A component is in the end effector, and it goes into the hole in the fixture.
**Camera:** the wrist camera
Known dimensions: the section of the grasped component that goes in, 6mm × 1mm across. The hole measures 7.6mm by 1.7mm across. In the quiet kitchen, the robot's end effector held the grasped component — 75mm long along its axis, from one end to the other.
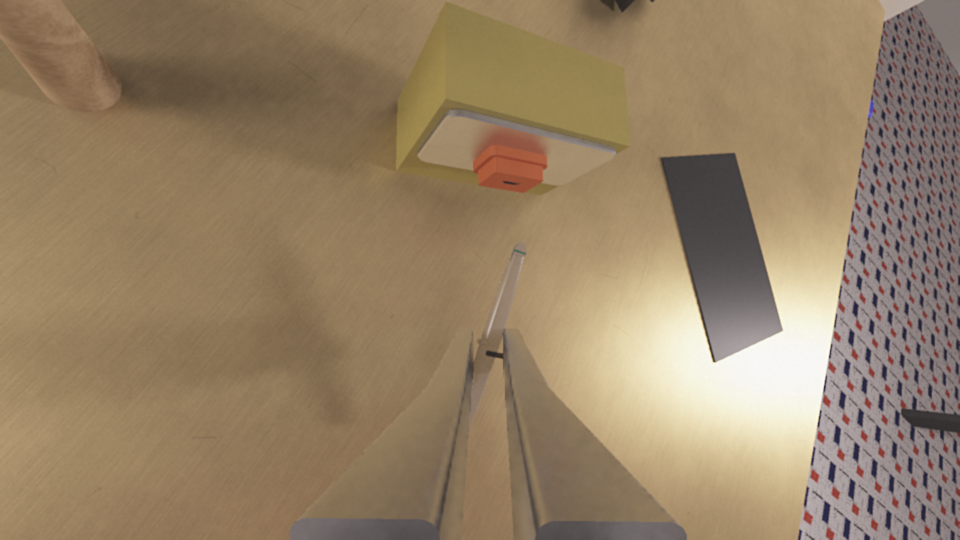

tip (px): (521, 242)
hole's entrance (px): (510, 183)
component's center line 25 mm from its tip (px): (502, 304)
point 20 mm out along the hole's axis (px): (511, 230)
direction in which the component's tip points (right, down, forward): [0.30, -0.95, -0.01]
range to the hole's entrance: 16.8 cm
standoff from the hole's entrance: 25.9 mm
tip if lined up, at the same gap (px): (512, 245)
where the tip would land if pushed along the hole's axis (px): (519, 179)

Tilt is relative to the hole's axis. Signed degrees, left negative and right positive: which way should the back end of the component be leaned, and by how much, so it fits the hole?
+19°

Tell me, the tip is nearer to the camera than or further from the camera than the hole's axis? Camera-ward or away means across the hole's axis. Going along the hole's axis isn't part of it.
nearer

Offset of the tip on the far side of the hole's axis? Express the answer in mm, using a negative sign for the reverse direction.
-3.8

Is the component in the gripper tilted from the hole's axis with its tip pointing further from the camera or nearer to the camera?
nearer

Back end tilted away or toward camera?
away

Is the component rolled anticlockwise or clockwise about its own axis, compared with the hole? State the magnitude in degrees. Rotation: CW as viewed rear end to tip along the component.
Unclear from this view: somewhere between 17° clockwise and 14° anticlockwise. I'd look again from closer, or from another side.
